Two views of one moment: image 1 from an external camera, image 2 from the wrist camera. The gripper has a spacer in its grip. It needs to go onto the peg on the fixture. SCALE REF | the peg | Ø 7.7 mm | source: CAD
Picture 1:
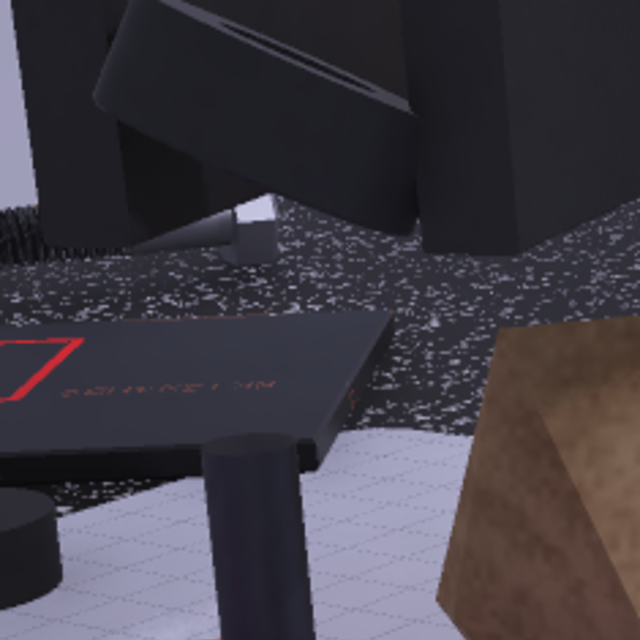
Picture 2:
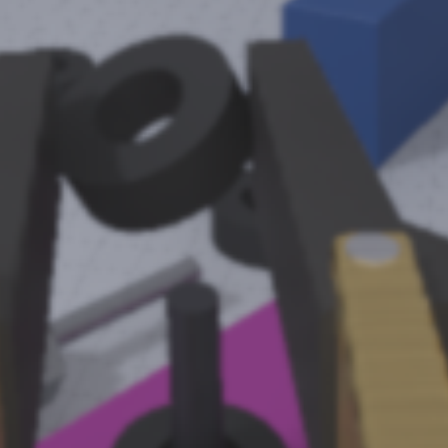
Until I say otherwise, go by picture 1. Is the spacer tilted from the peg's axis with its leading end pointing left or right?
Left
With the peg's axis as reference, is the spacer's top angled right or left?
Right
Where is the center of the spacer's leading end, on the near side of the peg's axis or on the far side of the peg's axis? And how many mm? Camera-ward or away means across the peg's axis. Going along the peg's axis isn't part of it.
0.7 mm to the near side
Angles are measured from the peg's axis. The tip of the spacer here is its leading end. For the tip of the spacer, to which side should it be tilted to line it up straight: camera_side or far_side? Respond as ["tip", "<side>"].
["tip", "far_side"]
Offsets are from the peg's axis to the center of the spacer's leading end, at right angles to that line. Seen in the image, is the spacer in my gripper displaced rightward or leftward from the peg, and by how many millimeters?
Rightward, 2.6 mm
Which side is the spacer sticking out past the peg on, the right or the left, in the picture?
right
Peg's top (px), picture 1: (248, 444)
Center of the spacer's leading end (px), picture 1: (253, 169)
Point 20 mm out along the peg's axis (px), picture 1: (222, 200)
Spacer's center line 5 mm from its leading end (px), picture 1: (277, 110)
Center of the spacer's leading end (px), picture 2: (167, 153)
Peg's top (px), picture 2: (192, 296)
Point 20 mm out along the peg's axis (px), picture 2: (187, 166)
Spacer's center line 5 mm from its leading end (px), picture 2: (151, 128)
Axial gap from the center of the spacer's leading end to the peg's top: 22.4 mm
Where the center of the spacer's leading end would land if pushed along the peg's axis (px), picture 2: (173, 299)
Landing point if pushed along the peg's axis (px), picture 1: (281, 443)
